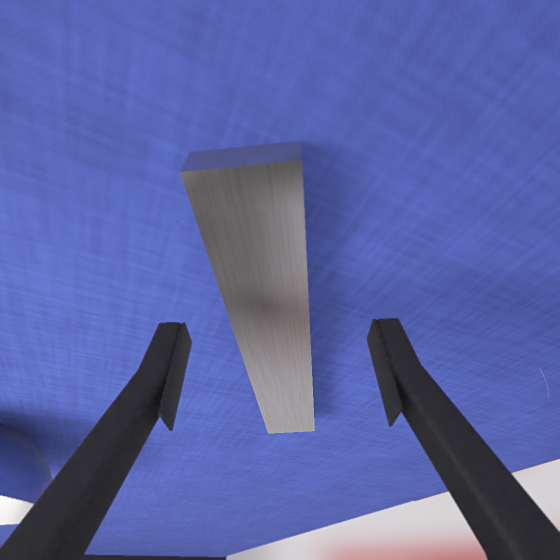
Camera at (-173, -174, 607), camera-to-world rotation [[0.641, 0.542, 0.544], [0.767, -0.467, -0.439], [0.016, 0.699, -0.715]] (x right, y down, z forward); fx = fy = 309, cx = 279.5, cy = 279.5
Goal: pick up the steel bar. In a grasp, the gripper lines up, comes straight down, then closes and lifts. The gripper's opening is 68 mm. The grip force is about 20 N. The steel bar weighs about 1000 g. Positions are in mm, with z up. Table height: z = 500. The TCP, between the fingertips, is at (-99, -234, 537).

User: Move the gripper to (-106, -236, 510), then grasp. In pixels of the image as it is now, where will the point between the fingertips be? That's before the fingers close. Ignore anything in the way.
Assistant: (265, 273)

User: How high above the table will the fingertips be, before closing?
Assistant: 10 mm

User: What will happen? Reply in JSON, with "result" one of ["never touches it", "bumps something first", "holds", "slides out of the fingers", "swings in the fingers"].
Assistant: {"result": "swings in the fingers"}
